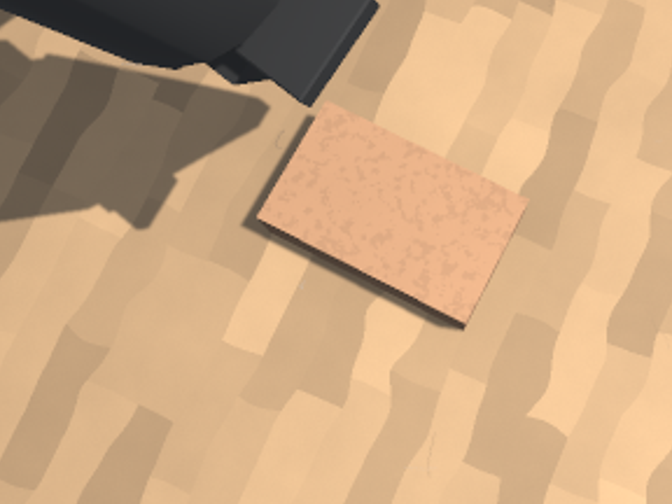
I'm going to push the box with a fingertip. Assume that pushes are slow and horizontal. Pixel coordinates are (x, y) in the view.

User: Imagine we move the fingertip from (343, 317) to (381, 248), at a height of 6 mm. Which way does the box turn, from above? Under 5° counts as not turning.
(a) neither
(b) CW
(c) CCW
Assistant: a

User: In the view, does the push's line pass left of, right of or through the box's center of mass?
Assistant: Through it

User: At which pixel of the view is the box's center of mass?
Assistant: (395, 216)
